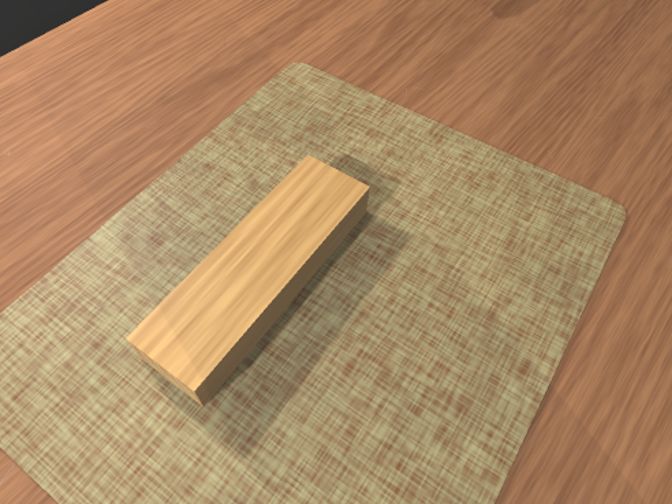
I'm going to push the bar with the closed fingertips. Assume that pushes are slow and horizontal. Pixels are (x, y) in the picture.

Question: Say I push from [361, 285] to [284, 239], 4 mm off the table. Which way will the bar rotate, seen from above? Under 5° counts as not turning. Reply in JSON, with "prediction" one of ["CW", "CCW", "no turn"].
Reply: {"prediction": "CCW"}
